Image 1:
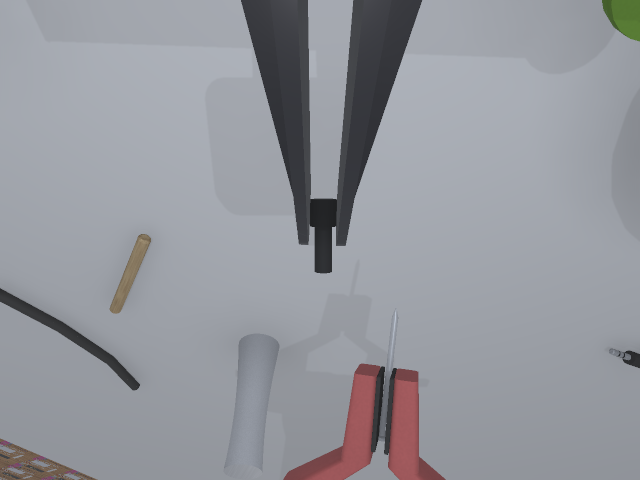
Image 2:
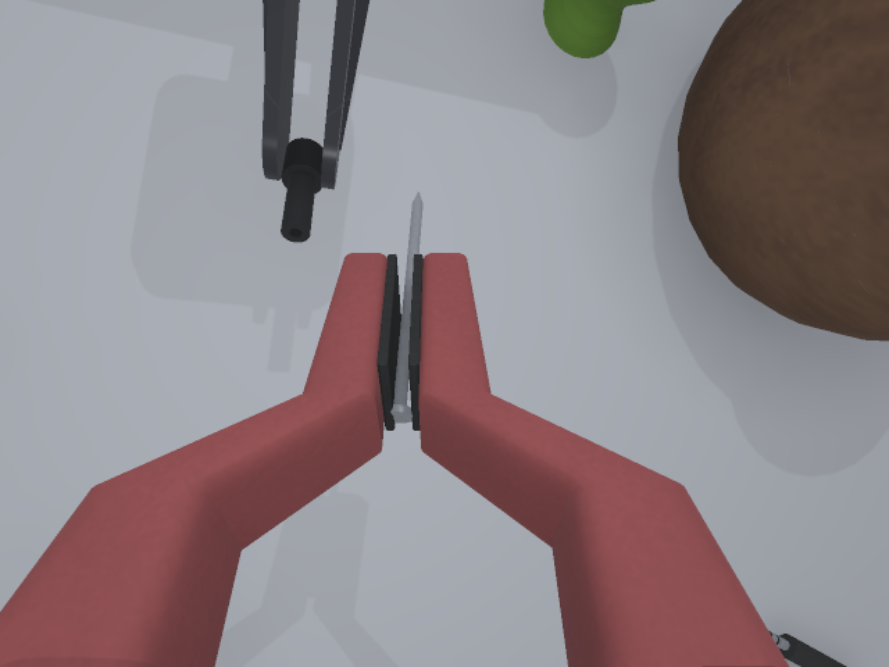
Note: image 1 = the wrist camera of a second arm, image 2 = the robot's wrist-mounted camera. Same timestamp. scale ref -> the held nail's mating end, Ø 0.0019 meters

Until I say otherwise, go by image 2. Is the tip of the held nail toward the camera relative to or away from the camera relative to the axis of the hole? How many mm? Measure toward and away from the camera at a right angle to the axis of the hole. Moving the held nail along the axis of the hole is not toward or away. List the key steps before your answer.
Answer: Image 2: tip at [418, 192], hole at [295, 232]
Image 1: tip at [396, 308], hole at [323, 271]
Let g be the gap along the axis, d the offset away from image 2's camera, and s the offset to the right in image 2
s ≈ 22.1 mm
In image 2 it looks -10.5 mm out along the axis: 0.74 g + 0.67 d - 0.09 s = -10.5
In image 1 it looks 10.6 mm out along the axis: 0.98 g - 0.21 d + 0.01 s = 10.6
Solving: g = 6.4 mm, d = -19.7 mm
So: toward, 19.7 mm

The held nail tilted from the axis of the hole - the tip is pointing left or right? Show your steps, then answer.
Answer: Tip at [418, 192]
30 mm back along its center line: [405, 342]
If it were straight, that would be at [423, 338]
The difference has a component of 16.6 px left
At about 6.89 px/mm, that's 16.6 / 6.89 = 2.4 mm
Its rear end leans asin(2.4 / 30) = 5° that way, so its tip points right
So: right

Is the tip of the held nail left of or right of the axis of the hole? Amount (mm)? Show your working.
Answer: Tip at [418, 192], hole at [295, 232]
Gap along the axis ≈ 6.3 mm
Pushed straight in, it lands at [417, 167]
Its miss has a component of 118.0 px right
Scale that way ≈ 5.34 px/mm
Offset = 118.0 / 5.34 = 22.1 mm
So: right, 22.1 mm

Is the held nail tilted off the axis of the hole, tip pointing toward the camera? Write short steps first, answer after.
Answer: Tip at [418, 192]
30 mm back along its center line: [405, 342]
If it were straight, that would be at [423, 338]
The difference has a component of 5.5 px away from the camera
At about 3.79 px/mm, that's 5.5 / 3.79 = 1.5 mm
Its rear end leans asin(1.5 / 30) = 3° that way, so its tip points toward the camera
So: yes
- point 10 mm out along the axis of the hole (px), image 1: [323, 300]
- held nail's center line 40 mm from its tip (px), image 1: [382, 432]
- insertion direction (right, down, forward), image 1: [0.00, -0.99, -0.14]
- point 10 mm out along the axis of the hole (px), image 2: [290, 271]
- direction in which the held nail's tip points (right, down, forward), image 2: [0.04, -0.86, 0.51]
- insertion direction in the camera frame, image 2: [-0.05, -0.84, 0.54]
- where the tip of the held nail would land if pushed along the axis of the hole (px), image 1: [396, 286]
